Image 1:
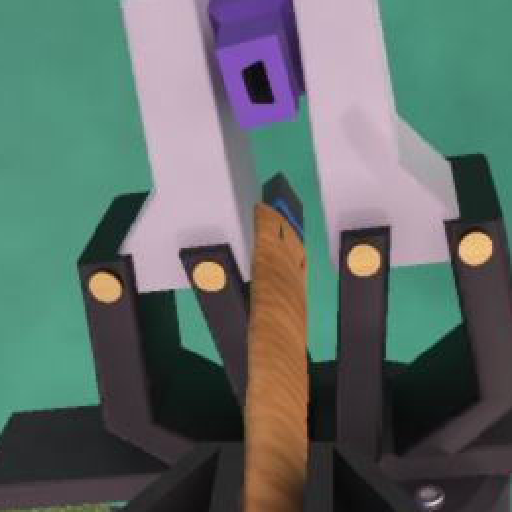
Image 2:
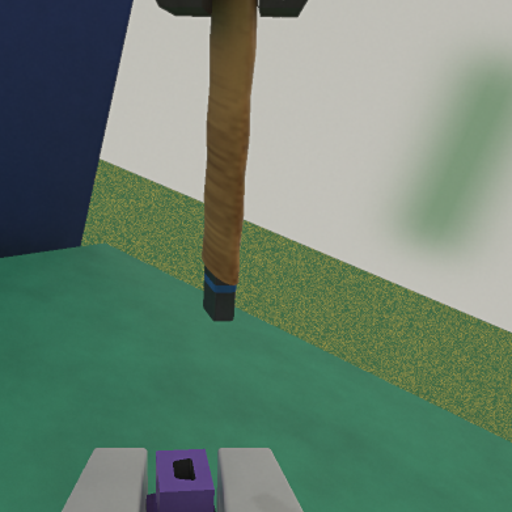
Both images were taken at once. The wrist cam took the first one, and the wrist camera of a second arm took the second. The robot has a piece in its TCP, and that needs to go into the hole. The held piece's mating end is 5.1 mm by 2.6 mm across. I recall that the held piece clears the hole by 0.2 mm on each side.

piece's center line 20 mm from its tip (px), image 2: [225, 154]
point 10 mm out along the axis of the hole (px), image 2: [184, 409]
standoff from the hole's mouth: 24.6 mm
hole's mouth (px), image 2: [183, 469]
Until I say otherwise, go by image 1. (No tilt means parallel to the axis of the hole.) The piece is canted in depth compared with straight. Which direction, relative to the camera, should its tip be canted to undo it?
Away from the camera
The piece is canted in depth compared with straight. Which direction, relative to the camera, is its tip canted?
Toward the camera
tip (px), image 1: [281, 193]
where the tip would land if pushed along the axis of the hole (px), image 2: [210, 472]
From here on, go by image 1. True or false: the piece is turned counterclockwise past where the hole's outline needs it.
True
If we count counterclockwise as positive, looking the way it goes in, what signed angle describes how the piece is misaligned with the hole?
14°
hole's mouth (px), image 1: [257, 84]
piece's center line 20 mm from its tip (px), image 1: [279, 342]
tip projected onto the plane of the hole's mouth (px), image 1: [290, 86]
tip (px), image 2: [217, 312]
